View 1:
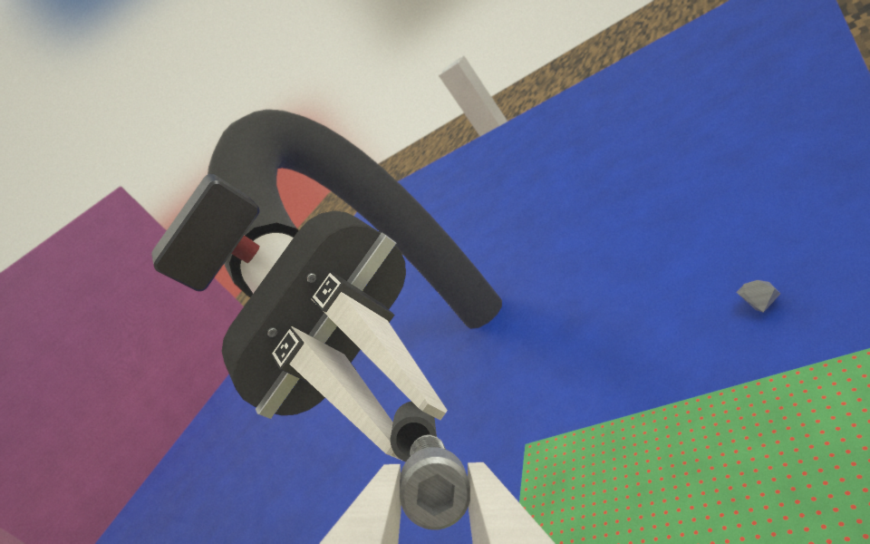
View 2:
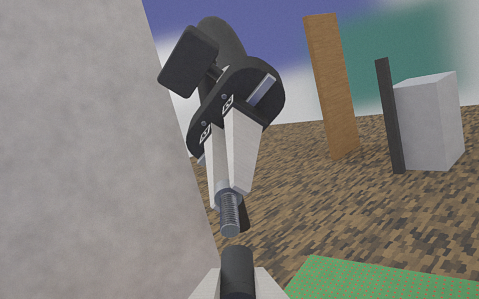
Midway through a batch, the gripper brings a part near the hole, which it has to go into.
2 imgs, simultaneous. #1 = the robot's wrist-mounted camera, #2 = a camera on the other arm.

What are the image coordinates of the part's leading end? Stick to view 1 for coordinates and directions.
x=427, y=452

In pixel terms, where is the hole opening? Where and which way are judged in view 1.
x=413, y=439

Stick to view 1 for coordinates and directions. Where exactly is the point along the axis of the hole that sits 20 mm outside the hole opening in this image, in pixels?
x=413, y=457

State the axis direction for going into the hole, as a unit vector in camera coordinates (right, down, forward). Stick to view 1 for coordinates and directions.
[-0.03, 0.01, 1.00]

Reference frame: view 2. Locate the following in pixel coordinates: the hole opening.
x=237, y=255

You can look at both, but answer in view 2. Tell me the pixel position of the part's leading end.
x=230, y=231

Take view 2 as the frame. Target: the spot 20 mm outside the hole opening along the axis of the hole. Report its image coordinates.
x=236, y=226

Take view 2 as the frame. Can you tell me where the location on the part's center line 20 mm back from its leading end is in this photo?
x=228, y=207

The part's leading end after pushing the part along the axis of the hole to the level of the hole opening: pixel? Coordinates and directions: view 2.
x=230, y=259

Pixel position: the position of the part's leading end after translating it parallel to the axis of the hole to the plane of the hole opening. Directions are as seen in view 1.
x=426, y=436

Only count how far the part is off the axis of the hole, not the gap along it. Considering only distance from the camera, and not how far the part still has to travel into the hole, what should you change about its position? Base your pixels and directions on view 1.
Move it farther from the camera

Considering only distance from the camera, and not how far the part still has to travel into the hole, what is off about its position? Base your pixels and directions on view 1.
It is too close to the camera

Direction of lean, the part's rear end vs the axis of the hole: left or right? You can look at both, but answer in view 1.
Right

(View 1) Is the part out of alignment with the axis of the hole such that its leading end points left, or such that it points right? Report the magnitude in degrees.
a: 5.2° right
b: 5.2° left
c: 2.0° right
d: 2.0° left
d

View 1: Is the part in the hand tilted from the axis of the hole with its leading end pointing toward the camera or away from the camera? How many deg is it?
1.5° away

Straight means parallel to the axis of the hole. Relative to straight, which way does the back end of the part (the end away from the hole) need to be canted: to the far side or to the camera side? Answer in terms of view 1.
Far side

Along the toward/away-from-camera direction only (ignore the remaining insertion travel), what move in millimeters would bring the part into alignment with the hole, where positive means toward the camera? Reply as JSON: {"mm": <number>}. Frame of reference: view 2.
{"mm": 3}

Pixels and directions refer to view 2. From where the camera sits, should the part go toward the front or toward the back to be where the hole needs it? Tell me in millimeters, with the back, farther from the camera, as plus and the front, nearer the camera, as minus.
-3 mm

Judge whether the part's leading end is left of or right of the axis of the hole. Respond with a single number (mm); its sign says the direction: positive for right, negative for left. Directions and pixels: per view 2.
-4

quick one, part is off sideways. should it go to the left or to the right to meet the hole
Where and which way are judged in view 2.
to the right
